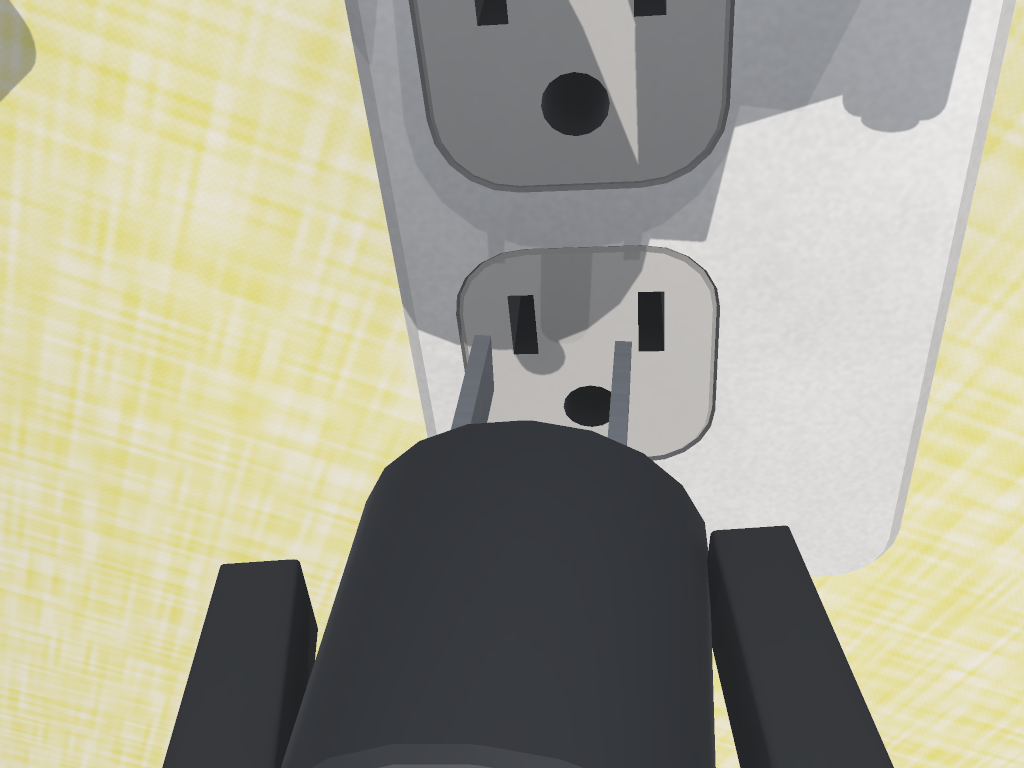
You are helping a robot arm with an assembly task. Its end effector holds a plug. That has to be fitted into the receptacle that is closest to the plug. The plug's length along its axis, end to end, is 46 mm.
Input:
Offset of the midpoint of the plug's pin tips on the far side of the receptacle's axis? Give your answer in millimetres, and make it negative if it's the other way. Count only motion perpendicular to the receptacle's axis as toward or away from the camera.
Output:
-2.0
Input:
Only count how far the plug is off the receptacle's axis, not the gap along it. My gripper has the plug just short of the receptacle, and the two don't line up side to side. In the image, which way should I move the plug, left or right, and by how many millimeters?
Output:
Right, 3.2 mm
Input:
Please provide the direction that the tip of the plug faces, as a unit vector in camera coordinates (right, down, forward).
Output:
[0.12, -0.62, 0.77]
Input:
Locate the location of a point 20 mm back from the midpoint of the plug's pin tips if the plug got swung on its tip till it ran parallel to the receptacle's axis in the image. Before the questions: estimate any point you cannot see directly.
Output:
(542, 570)
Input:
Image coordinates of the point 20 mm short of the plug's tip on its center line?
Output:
(531, 565)
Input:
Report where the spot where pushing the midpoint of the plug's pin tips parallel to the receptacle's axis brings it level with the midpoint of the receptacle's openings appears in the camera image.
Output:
(558, 347)
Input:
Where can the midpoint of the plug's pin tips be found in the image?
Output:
(554, 406)
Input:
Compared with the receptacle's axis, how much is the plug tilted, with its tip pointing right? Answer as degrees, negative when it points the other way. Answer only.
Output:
2.6
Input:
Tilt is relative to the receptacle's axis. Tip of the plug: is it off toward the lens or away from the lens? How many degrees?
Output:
Away from the lens, 1.6°
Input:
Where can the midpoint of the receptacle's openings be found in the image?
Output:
(588, 363)
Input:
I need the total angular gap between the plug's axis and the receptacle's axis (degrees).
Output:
3.1
